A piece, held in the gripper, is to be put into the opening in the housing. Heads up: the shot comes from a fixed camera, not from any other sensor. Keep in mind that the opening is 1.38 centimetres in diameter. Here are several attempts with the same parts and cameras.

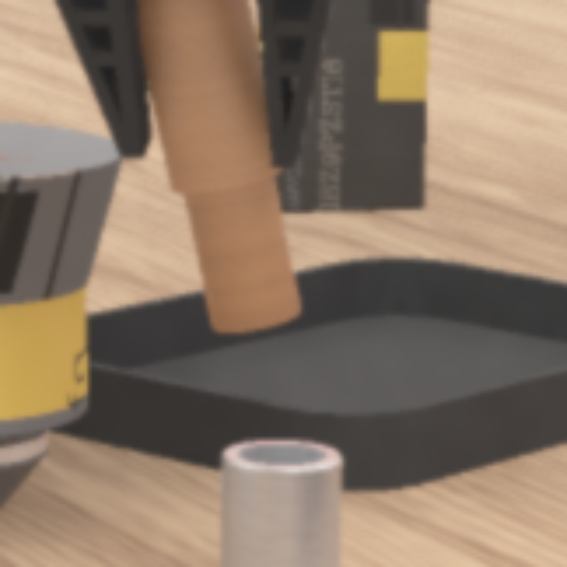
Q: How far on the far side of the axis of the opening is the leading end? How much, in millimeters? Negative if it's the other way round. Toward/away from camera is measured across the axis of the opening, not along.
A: -16.8
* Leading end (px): (257, 319)
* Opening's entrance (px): (281, 454)
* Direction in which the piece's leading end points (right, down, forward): [0.17, 0.92, 0.35]

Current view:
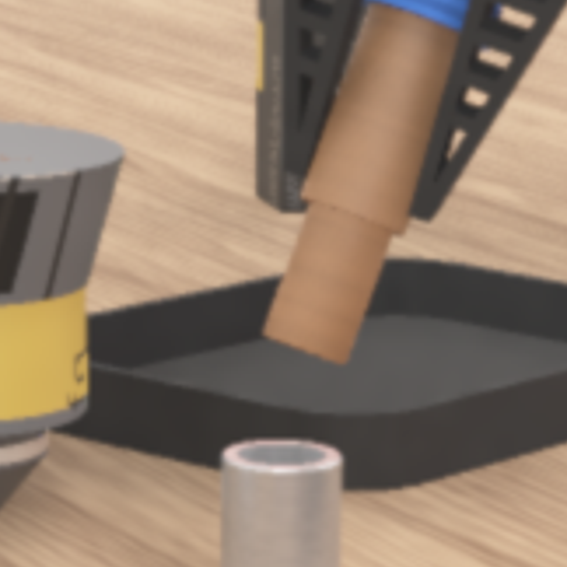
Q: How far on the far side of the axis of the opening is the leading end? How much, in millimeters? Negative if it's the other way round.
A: -3.4
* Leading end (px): (303, 350)
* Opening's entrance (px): (281, 454)
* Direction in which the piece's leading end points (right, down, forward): [-0.35, 0.93, 0.07]

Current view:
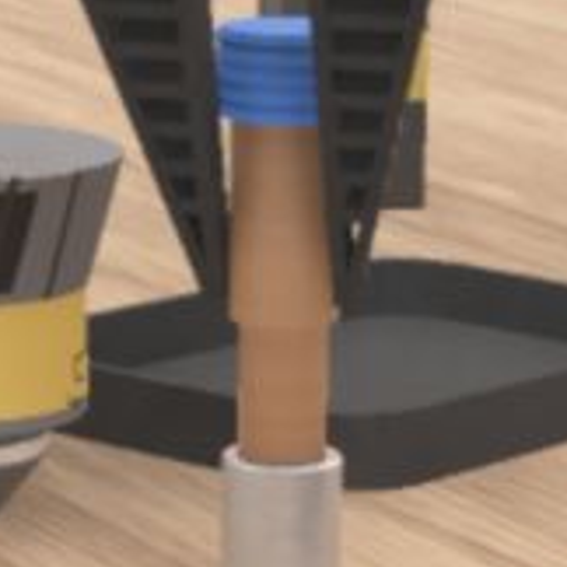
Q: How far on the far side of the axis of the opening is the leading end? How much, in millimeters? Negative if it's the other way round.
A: 0.0
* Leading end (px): (281, 453)
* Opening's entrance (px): (281, 454)
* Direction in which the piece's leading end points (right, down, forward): [-0.04, 0.94, 0.33]

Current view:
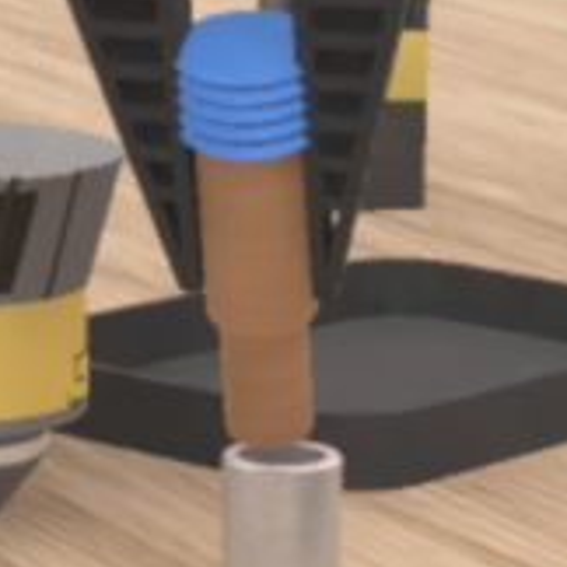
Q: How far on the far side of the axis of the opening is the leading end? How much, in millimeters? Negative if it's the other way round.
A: 0.4
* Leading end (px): (269, 427)
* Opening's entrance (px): (281, 454)
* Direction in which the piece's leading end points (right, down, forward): [0.01, 0.78, 0.62]

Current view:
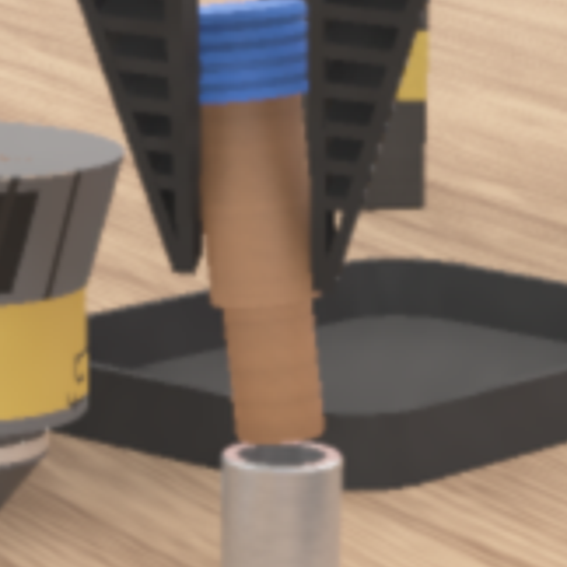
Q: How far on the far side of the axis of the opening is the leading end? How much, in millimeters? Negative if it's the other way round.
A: 0.0
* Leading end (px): (281, 435)
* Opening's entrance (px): (281, 454)
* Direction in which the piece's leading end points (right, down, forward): [0.09, 0.95, 0.29]

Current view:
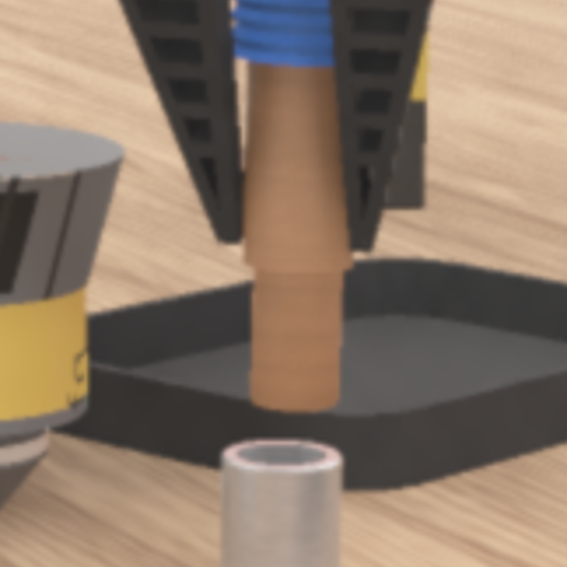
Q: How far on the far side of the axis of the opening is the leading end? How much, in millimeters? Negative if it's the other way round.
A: -4.1
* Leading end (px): (294, 401)
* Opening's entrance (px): (281, 454)
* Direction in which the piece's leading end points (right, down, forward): [-0.05, 0.94, 0.33]

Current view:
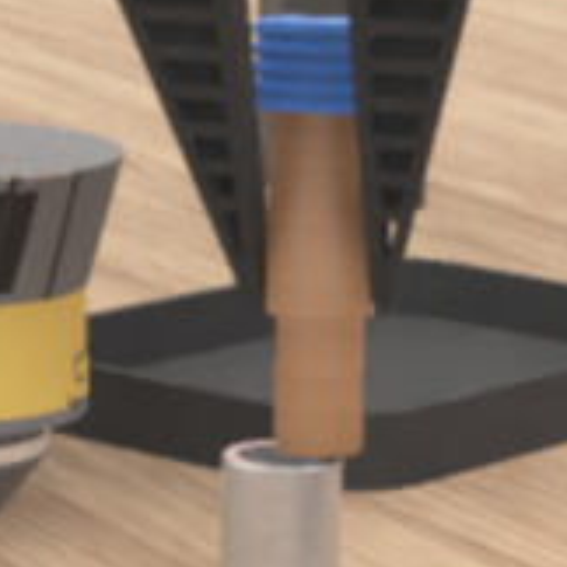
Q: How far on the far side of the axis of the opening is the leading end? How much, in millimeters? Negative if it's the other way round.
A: 0.3
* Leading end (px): (318, 450)
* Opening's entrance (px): (281, 454)
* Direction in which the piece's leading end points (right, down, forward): [-0.03, 0.97, 0.25]

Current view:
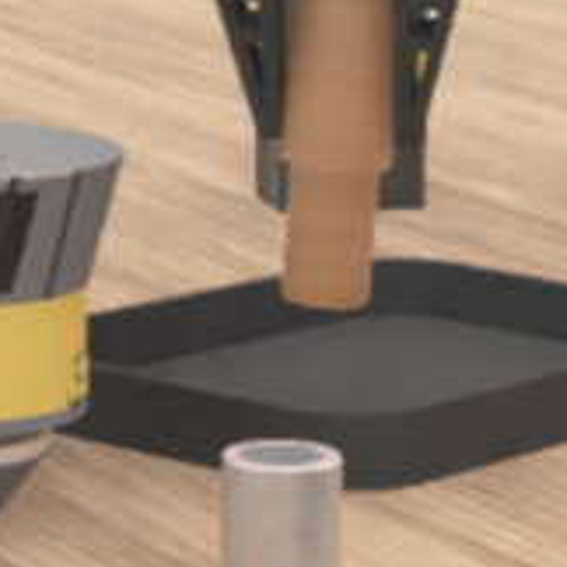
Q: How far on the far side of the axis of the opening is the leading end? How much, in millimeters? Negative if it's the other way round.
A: 3.3
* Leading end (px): (324, 298)
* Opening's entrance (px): (281, 454)
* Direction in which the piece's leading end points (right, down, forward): [-0.10, 0.92, 0.37]
